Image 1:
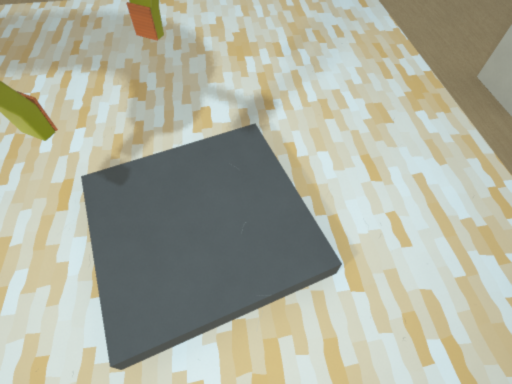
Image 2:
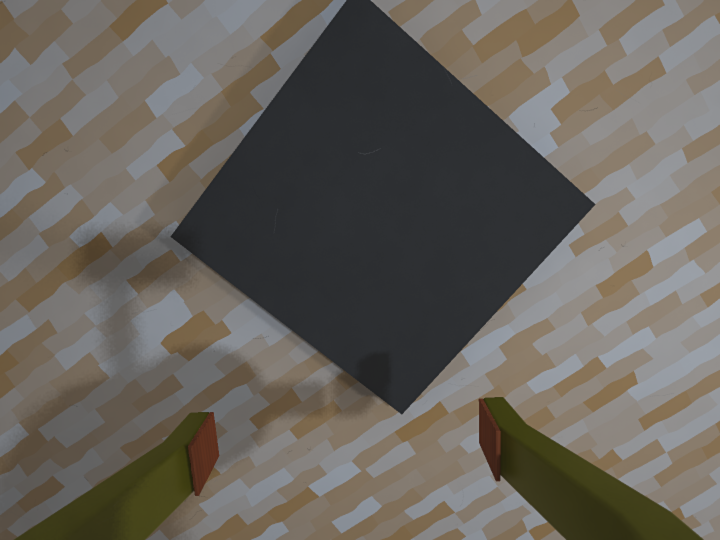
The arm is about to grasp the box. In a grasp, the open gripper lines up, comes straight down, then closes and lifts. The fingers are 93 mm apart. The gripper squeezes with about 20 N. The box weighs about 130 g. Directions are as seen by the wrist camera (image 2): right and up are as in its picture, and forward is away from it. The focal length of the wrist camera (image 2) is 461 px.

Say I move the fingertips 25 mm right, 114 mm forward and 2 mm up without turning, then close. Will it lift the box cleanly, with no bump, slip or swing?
No
